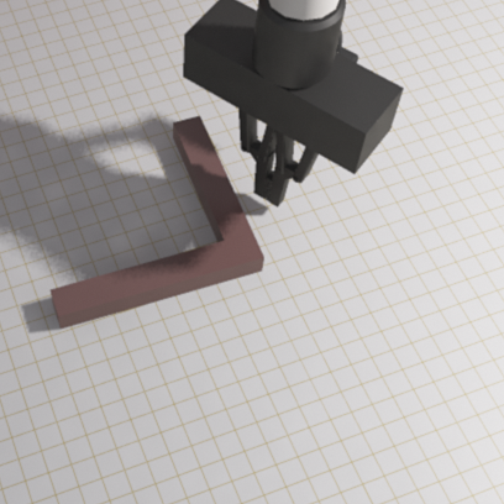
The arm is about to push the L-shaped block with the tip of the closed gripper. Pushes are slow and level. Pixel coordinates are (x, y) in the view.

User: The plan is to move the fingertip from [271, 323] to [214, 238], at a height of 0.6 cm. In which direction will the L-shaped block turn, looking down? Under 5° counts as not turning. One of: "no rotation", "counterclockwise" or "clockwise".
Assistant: counterclockwise

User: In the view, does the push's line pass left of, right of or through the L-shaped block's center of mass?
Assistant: Right of it

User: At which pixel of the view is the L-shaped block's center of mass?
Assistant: [181, 236]

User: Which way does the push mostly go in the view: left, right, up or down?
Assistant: up
